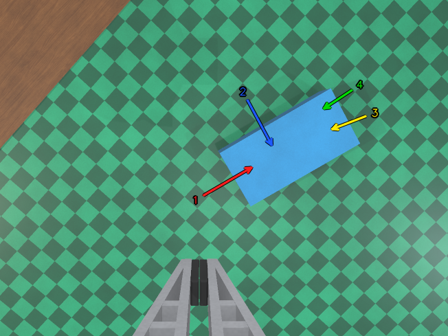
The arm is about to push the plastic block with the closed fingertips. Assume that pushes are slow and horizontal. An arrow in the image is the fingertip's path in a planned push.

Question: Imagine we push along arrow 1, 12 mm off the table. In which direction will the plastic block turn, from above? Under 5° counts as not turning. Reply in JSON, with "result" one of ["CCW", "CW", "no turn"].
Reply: {"result": "no turn"}
